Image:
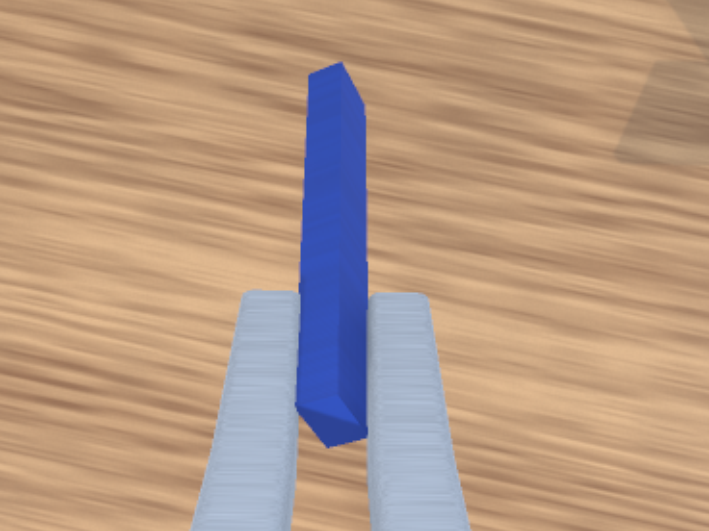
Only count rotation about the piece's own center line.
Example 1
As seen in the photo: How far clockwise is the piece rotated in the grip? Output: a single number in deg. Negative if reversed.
-25.7
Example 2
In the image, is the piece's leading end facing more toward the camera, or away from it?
away
